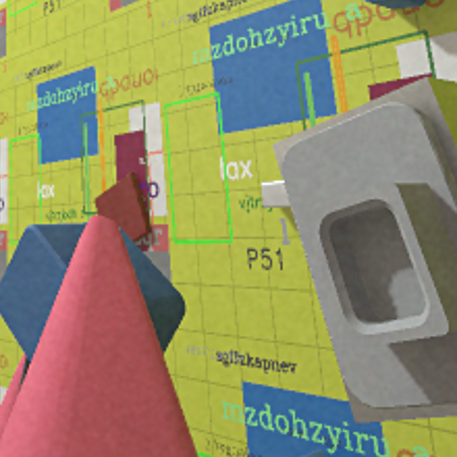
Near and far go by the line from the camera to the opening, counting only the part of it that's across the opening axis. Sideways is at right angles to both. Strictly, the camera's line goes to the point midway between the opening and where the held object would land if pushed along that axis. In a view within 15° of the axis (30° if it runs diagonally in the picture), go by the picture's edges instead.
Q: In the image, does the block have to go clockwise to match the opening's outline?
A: Yes.

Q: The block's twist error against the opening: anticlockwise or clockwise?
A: The twist error is anticlockwise.

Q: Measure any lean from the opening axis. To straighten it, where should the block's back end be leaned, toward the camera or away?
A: It should be leaned away from the camera.

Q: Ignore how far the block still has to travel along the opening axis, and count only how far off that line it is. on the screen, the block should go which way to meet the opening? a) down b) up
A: a

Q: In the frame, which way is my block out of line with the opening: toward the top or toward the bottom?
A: top
